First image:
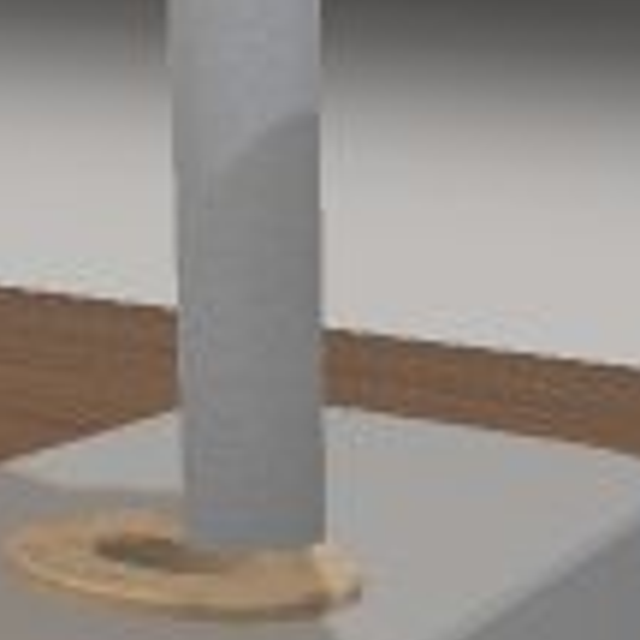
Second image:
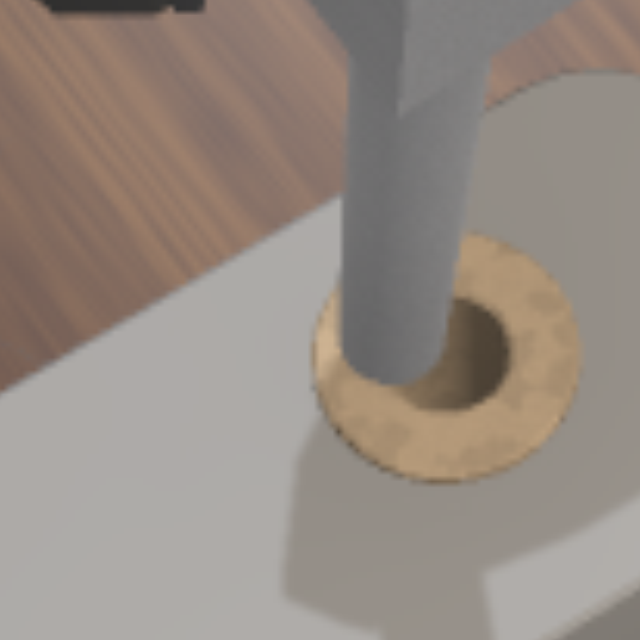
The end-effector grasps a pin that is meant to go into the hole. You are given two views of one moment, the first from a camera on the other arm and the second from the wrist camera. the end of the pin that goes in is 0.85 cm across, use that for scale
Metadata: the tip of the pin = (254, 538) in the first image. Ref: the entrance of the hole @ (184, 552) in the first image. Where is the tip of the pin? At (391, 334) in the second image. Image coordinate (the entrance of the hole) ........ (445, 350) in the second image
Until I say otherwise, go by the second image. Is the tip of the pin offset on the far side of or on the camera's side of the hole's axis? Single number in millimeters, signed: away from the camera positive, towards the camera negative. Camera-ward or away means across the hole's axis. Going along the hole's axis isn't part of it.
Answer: +1.4
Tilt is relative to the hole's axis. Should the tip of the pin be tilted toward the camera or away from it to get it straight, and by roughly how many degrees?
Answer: Toward the camera, 5°
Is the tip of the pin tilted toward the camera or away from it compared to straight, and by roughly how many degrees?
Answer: Away from the camera, 5°
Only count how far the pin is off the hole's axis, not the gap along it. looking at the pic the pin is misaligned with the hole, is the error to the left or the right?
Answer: to the left
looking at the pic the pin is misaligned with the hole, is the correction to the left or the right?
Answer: to the right
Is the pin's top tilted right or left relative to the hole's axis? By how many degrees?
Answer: 5° right
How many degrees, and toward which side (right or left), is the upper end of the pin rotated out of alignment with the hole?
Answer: 5° to the right
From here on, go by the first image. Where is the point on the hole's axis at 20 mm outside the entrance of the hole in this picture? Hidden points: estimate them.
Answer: (213, 213)
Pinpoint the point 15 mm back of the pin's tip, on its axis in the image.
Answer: (249, 287)
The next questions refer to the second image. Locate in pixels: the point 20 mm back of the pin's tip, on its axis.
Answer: (402, 232)
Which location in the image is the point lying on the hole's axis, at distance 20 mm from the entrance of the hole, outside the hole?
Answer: (437, 232)
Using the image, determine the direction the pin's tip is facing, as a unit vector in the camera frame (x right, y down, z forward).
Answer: [-0.05, 0.20, 0.98]
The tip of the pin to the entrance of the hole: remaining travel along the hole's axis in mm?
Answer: 0.9 mm
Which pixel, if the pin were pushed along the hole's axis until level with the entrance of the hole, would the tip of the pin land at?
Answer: (391, 339)
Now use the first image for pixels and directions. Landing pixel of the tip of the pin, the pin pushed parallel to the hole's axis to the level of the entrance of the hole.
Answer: (253, 552)
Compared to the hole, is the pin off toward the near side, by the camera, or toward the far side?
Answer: Toward the far side, 1.6 mm.
